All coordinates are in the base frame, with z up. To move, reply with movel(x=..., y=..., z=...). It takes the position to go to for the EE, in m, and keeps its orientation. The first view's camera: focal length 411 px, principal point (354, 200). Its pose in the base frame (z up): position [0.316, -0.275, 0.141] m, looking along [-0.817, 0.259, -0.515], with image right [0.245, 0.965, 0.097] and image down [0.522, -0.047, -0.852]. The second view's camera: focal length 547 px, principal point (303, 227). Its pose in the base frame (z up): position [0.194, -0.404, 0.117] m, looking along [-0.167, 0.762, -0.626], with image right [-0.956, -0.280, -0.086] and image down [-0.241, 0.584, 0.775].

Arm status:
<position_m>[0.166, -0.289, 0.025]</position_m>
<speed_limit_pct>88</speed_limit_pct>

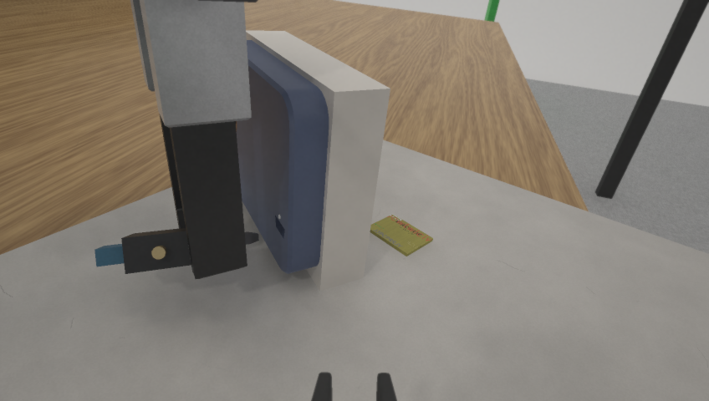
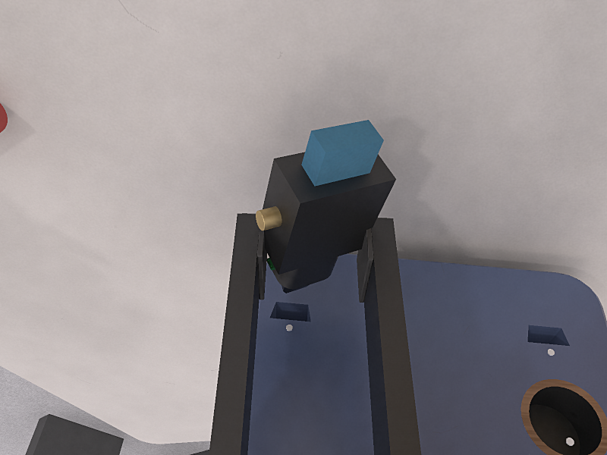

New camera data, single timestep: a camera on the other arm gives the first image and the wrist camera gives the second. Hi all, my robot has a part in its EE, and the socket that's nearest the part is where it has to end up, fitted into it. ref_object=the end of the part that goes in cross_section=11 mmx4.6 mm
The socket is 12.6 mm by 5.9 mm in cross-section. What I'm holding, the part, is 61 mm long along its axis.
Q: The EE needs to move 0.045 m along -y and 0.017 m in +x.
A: movel(x=0.183, y=-0.334, z=0.025)
